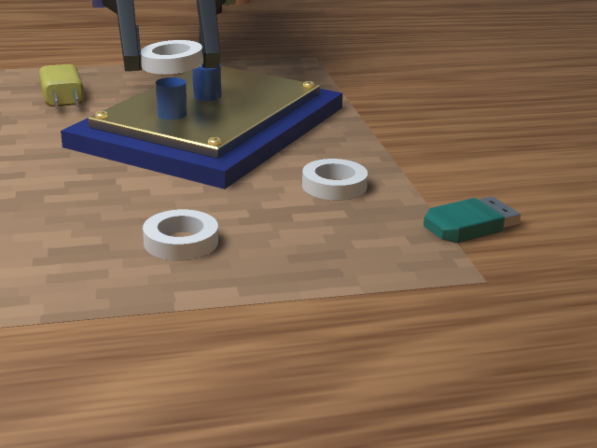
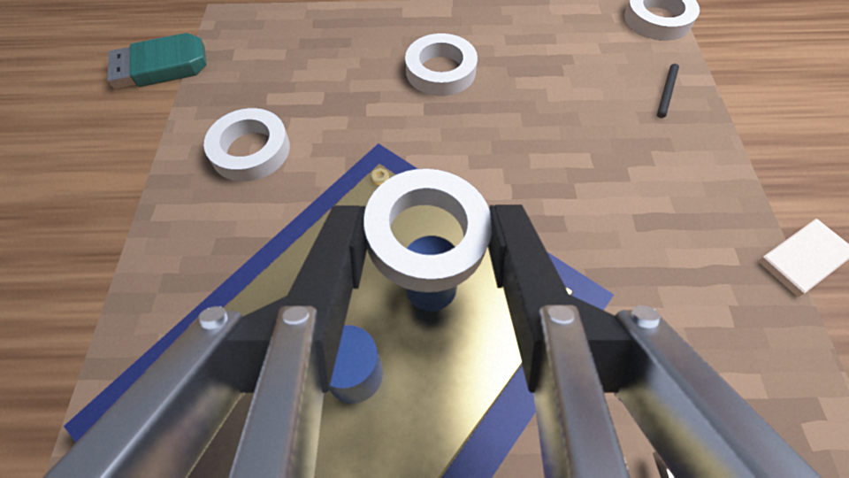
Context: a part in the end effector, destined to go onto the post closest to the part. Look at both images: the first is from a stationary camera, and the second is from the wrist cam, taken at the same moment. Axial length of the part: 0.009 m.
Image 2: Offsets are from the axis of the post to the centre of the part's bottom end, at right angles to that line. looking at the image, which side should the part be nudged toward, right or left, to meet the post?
right

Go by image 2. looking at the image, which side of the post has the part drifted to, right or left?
left

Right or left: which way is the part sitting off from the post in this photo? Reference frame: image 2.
left

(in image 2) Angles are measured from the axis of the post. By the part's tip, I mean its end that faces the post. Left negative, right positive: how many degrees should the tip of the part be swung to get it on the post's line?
4°

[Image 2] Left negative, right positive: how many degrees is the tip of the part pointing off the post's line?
-4°

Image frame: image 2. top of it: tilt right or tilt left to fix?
left

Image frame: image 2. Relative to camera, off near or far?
Far

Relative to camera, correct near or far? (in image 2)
Near

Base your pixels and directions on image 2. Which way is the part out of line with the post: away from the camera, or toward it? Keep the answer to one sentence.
It is out of line away from the camera.
